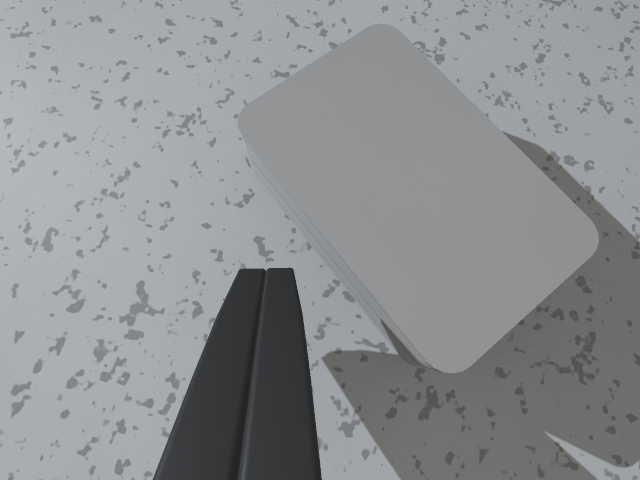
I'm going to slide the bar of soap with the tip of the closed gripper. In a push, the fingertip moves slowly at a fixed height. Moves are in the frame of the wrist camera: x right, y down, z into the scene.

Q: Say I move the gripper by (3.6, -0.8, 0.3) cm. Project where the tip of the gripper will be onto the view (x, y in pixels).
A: (414, 256)

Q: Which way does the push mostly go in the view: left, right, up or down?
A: right

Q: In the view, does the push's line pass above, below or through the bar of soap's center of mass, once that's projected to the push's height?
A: Below it

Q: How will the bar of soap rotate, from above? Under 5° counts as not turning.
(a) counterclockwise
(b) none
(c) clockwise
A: a
